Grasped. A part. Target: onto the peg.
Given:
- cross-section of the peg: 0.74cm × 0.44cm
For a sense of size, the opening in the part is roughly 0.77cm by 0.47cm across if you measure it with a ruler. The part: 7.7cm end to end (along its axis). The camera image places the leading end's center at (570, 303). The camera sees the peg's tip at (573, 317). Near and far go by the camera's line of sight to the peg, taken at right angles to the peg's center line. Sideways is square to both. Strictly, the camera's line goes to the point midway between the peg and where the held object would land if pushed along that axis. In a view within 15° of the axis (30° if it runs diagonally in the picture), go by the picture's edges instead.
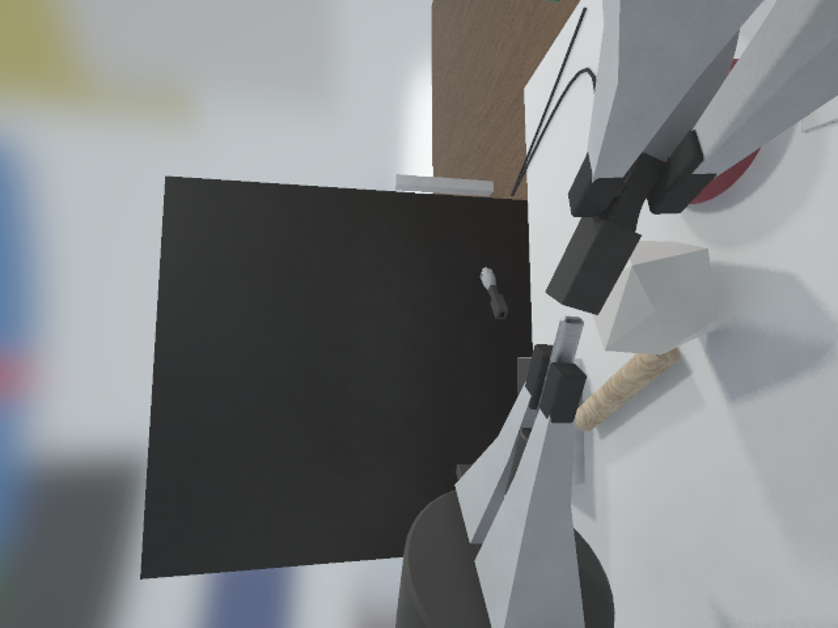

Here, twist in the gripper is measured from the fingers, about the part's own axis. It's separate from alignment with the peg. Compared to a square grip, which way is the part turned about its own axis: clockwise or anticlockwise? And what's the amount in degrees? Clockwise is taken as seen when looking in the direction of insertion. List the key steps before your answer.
Across its leading end, its midline runs from (552, 298) to (588, 309)
Square in the fingers, that would run from (550, 296) to (591, 311)
So it's rolled about 15° anticlockwise
=> 15 deg anticlockwise

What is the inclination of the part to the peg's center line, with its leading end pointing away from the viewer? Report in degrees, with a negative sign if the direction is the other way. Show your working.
If it were straight, the part would be seen about 74° from end-on
It's seen about 81° from end-on
Its tail end leans 81 - 74 = 7° away from the viewer, so its leading end points toward the viewer
=> -7

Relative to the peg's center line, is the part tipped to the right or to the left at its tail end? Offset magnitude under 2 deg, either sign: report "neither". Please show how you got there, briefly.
Leading end at (570, 303)
50 mm back along its center line: (661, 129)
If it were straight, that would be at (619, 117)
The difference has a component of 45.3 px to the right
At about 4.33 px/mm, that's 45.3 / 4.33 = 10.5 mm
Its tail end leans asin(10.5 / 50) = 12° that way, so its leading end points to the left
=> right

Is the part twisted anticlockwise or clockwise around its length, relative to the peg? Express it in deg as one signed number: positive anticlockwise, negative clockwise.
6

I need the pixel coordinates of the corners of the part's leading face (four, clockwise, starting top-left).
(543, 291), (578, 302), (599, 316), (562, 305)

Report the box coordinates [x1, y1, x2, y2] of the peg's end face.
[564, 316, 581, 319]

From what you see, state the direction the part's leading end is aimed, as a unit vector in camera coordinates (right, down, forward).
[-0.33, 0.88, 0.34]

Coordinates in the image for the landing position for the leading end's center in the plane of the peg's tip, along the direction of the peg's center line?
(567, 317)
